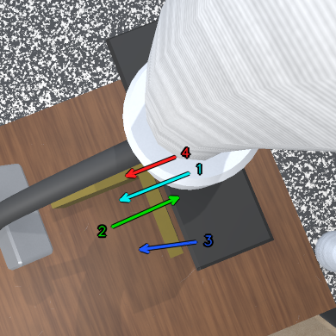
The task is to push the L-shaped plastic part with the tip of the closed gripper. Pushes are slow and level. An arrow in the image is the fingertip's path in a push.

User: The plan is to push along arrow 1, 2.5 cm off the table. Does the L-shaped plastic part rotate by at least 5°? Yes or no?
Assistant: No
